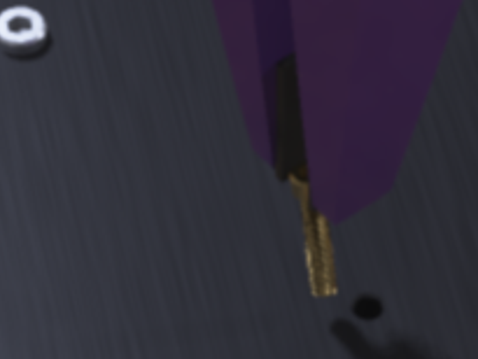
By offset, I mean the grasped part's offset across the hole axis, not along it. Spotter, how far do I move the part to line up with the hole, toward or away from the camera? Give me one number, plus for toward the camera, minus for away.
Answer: -0.6 mm
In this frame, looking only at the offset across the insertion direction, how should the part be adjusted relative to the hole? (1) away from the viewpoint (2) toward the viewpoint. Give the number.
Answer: 1
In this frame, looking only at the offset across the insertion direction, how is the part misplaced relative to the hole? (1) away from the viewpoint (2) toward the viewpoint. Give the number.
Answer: 2
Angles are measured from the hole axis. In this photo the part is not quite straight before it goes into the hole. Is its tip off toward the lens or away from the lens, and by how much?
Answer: Toward the lens, 9°
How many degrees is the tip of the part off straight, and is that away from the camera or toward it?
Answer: 9°, toward the camera
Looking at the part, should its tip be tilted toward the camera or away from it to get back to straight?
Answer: away
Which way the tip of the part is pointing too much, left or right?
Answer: It points too much to the right.
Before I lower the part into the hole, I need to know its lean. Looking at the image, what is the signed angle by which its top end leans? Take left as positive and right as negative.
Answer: 7°
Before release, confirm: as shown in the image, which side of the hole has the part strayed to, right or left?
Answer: Left
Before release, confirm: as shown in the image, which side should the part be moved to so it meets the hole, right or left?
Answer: Right
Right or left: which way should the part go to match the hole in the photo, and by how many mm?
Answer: Right, 5.2 mm
